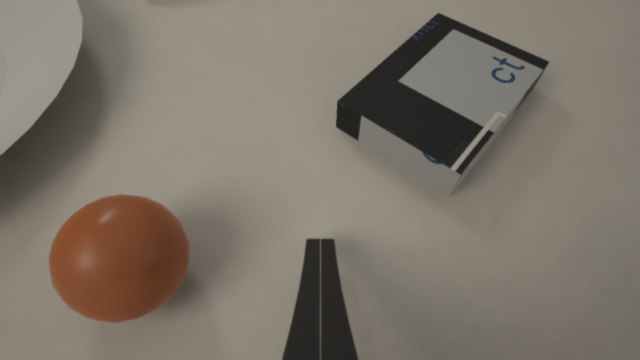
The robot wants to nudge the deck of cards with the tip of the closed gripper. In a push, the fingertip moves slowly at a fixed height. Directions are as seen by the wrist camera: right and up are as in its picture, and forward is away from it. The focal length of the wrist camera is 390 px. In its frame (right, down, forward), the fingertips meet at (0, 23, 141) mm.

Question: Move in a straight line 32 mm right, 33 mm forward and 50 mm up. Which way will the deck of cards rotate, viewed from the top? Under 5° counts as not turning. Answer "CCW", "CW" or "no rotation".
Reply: CW

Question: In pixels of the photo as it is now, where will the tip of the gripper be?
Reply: (391, 119)

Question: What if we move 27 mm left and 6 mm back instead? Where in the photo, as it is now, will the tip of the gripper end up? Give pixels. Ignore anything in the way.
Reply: (241, 244)

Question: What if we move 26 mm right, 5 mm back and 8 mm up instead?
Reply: (395, 221)

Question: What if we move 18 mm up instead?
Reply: (320, 191)
